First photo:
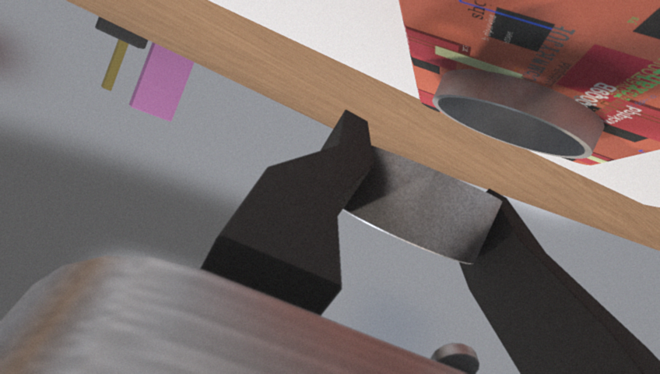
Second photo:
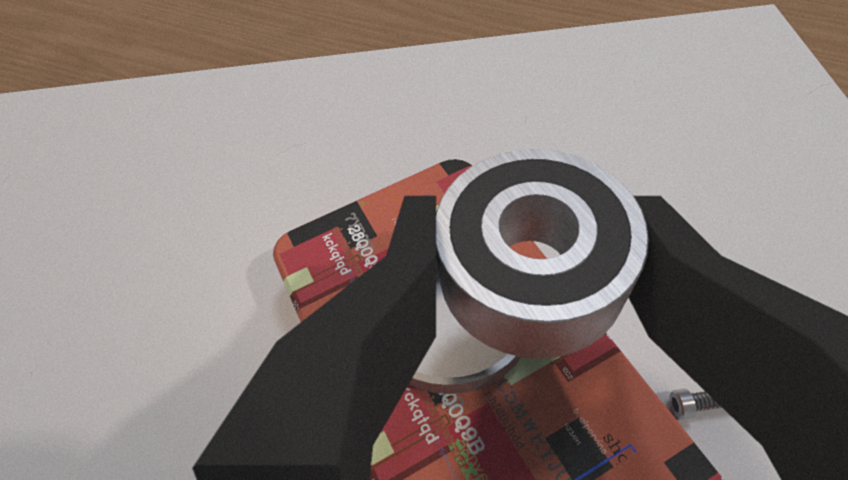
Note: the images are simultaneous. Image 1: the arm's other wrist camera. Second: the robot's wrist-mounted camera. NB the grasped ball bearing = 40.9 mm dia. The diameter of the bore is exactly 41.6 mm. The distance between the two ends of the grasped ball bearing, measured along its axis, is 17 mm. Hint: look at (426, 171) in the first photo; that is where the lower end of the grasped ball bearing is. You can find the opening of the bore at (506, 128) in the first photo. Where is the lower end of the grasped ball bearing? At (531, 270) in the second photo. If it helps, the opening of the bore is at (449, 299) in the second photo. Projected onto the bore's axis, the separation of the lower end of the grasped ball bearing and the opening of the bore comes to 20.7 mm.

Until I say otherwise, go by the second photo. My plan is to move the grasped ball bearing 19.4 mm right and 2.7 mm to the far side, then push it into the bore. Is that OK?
Not yet. That move goes the wrong way. Shift the grasped ball bearing 19.4 mm left and 2.7 mm to the far side. Then push it straight in.
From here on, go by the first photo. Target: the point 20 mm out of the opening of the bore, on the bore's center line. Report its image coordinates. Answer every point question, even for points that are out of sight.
(477, 192)
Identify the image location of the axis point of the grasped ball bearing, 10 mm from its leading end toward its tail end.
(411, 205)
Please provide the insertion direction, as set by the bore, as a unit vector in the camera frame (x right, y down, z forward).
[0.39, -0.92, -0.07]
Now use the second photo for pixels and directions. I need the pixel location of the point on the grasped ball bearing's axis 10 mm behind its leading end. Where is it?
(535, 245)
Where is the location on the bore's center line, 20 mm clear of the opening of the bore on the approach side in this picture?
(444, 259)
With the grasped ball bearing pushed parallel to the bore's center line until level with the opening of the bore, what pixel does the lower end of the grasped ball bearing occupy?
(524, 311)
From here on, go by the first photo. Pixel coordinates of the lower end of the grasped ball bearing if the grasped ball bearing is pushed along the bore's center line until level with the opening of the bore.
(458, 99)
